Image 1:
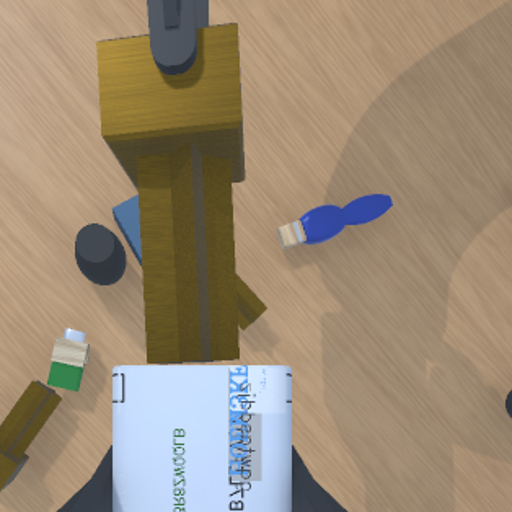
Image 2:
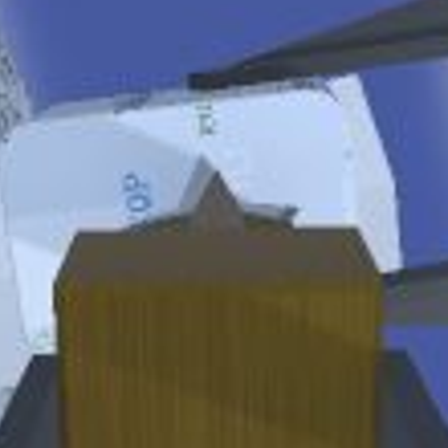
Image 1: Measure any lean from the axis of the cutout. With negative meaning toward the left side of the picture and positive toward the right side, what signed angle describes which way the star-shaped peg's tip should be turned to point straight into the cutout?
-3°
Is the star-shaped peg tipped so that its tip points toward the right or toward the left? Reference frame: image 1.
Its tip points toward the right.
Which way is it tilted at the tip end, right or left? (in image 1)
right
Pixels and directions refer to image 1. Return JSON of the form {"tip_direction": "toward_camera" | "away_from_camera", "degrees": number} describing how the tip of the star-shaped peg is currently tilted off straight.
{"tip_direction": "away_from_camera", "degrees": 3}
